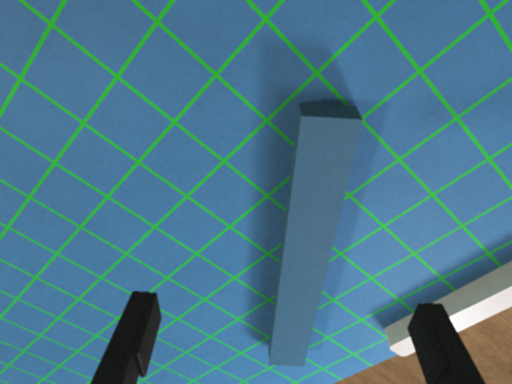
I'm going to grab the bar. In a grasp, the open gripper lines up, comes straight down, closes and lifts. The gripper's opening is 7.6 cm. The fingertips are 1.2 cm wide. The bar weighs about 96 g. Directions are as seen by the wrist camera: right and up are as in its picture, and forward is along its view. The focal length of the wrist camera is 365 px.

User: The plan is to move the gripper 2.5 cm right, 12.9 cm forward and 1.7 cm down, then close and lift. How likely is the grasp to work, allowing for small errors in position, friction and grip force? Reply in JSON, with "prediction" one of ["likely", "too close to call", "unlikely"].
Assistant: {"prediction": "too close to call"}
